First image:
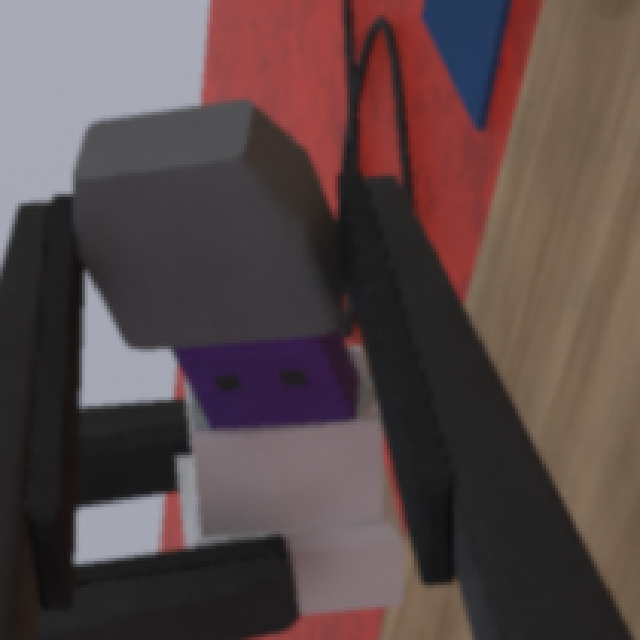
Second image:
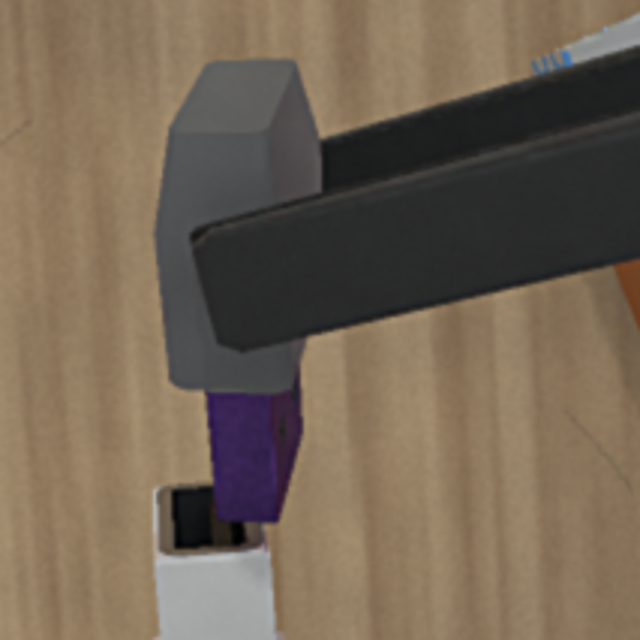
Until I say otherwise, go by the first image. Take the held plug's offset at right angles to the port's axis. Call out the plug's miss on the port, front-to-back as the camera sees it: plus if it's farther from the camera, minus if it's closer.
-4.1 mm
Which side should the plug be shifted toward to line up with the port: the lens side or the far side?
the far side
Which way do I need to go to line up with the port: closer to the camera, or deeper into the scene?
Deeper into the scene.
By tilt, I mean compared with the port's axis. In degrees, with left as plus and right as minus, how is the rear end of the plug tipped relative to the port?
+15°
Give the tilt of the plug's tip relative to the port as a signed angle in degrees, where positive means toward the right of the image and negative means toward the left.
+15°
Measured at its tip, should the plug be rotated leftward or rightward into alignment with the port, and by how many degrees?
Leftward, 15°
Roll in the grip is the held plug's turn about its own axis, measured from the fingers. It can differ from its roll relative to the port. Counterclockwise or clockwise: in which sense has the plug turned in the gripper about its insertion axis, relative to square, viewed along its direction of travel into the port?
Clockwise
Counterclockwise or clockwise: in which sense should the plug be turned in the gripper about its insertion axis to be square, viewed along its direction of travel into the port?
Counterclockwise
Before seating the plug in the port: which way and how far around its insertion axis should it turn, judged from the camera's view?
counterclockwise 15°
